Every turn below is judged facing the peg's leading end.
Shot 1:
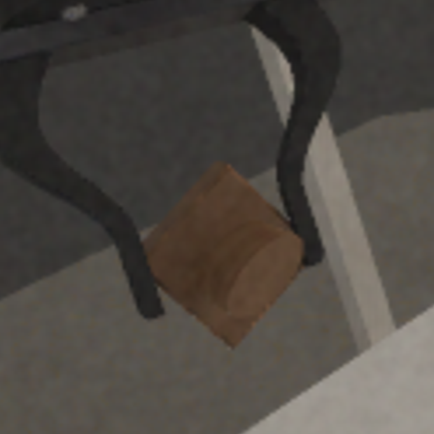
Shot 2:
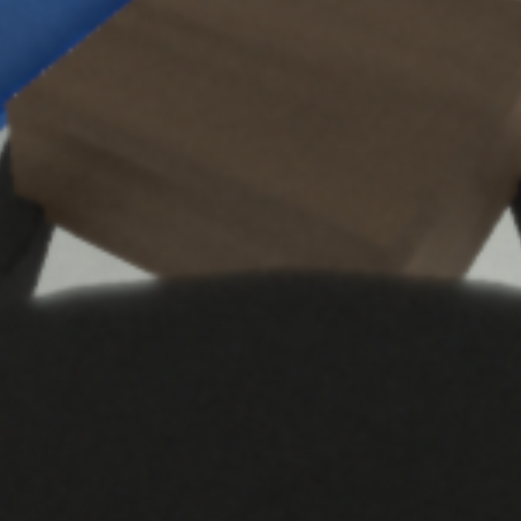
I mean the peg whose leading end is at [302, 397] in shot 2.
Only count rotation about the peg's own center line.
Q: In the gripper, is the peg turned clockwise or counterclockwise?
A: counterclockwise

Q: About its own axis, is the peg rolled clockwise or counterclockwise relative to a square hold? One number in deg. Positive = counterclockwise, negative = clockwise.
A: +31.9
